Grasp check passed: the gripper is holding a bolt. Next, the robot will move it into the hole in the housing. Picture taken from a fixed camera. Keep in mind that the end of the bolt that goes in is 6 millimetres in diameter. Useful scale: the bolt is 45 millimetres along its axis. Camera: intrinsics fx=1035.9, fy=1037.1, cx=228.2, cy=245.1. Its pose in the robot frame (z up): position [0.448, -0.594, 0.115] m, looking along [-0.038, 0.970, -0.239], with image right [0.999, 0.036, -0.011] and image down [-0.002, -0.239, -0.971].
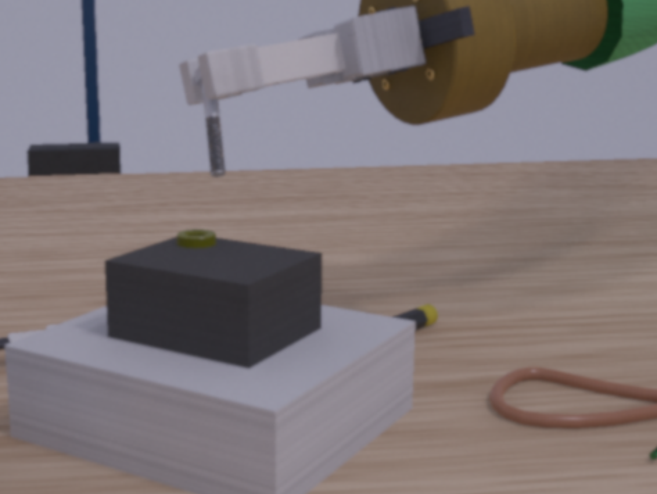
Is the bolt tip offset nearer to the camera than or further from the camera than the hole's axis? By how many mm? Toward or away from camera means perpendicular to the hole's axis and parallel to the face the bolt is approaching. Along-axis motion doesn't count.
Hard to tell from this view: probably between 9 mm nearer and 1 mm further. A closer look or another angle would help.
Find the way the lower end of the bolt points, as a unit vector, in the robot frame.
[0.10, -0.52, -0.85]
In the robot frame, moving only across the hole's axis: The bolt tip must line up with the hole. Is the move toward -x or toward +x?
-x
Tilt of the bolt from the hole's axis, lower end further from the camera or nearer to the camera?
nearer
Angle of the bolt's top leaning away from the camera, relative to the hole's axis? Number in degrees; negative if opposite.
32
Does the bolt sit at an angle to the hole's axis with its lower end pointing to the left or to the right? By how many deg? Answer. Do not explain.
4° right
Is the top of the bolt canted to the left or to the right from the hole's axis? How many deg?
4° left
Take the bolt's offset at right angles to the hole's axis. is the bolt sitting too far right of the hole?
yes
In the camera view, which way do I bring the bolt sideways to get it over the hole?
To the left
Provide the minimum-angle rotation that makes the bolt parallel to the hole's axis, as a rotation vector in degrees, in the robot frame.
[32, 6, 0]
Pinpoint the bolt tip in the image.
(218, 174)
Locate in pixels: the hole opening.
(196, 233)
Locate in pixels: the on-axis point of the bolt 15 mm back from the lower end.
(214, 138)
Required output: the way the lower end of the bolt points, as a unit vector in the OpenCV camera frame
[0.09, 0.95, -0.31]
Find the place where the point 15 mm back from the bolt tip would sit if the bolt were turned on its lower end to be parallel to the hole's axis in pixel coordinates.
(217, 134)
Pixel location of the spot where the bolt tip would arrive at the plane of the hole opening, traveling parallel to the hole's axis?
(219, 234)
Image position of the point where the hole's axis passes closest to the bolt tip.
(195, 173)
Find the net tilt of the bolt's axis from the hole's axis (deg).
32
